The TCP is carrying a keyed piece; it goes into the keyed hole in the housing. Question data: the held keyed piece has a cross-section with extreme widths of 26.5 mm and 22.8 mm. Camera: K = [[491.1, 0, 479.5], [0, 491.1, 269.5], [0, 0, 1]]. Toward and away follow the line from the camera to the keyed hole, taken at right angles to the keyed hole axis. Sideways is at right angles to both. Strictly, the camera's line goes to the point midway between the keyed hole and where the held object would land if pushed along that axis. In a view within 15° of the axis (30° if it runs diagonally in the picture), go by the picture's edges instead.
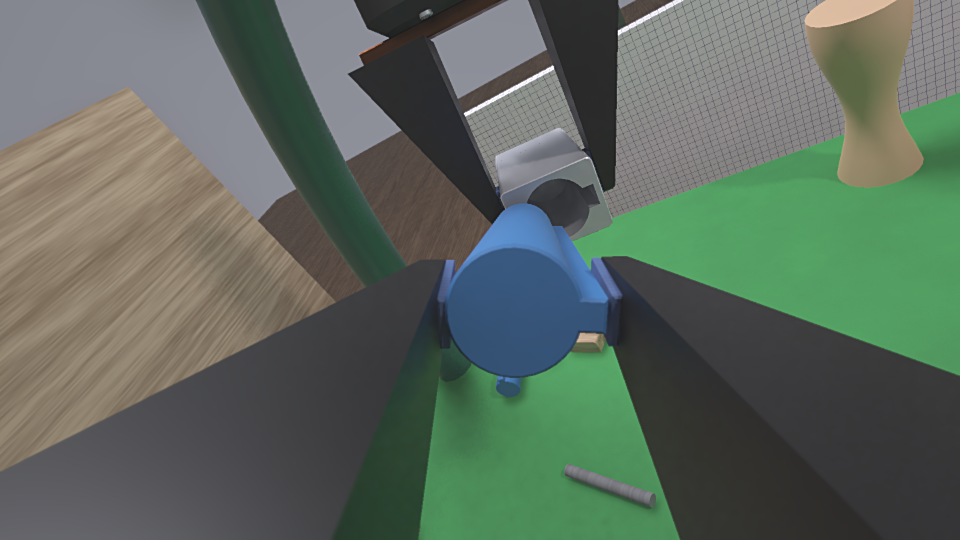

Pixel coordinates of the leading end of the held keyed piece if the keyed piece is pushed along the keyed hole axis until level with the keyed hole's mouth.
(520, 223)

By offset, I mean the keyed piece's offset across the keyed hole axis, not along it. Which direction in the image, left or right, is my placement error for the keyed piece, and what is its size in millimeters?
Left, 15.8 mm

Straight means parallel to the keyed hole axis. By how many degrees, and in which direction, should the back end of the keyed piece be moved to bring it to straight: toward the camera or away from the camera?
15°, away from the camera

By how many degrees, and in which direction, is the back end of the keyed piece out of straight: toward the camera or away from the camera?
15°, toward the camera

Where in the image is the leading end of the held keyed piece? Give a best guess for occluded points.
(522, 232)

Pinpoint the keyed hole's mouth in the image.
(557, 210)

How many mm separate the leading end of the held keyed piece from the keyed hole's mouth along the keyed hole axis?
10.1 mm

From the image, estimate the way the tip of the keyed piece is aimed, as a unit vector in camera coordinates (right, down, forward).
[0.10, -0.19, 0.98]

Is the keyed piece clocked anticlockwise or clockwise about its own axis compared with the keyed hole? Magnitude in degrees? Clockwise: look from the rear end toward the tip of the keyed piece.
clockwise, 24°

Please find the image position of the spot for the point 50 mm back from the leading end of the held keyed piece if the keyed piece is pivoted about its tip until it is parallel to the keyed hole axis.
(537, 291)

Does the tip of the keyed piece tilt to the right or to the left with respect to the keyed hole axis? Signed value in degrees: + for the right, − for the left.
+1

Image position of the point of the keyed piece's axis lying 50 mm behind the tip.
(520, 252)

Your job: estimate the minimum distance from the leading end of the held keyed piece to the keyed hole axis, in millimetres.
15.8 mm
